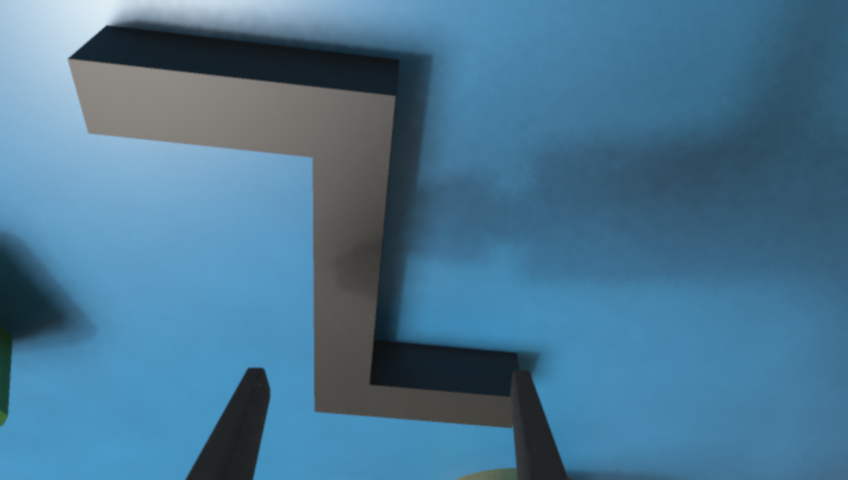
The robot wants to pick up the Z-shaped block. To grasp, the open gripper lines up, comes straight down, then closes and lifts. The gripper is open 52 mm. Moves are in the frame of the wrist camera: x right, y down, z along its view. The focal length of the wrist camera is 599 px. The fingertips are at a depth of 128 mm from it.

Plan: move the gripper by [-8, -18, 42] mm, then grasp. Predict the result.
It's held firmly, and lifts cleanly.
